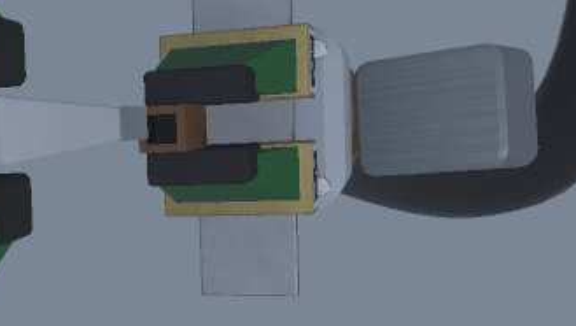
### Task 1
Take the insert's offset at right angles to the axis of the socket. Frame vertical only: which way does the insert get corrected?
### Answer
Toward the bottom
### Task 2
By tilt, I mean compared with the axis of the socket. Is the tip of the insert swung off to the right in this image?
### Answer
Yes.
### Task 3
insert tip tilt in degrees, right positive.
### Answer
7
